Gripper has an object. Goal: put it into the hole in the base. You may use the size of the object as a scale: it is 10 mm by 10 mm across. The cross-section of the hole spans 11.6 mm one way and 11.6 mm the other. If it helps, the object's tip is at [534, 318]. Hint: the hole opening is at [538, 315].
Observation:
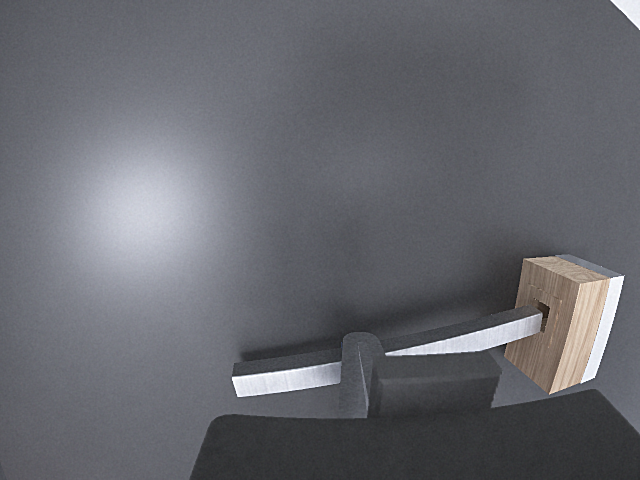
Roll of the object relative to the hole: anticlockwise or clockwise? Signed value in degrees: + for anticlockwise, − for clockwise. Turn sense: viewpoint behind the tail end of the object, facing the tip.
-2
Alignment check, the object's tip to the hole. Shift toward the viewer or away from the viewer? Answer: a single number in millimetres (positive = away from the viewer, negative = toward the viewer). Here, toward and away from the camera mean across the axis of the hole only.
+1
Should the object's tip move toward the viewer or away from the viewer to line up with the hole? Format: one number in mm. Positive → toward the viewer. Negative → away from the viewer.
-1
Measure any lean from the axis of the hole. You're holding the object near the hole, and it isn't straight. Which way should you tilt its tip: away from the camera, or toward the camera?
away
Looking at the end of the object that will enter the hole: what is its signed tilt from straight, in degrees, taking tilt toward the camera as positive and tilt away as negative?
8°
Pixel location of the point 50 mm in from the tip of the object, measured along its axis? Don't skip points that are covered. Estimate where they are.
[433, 346]
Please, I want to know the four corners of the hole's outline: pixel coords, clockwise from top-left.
[532, 298], [549, 307], [543, 332], [527, 321]
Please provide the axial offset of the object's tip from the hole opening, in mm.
3 mm
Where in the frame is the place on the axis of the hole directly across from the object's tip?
[533, 315]
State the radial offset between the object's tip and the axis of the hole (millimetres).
1 mm
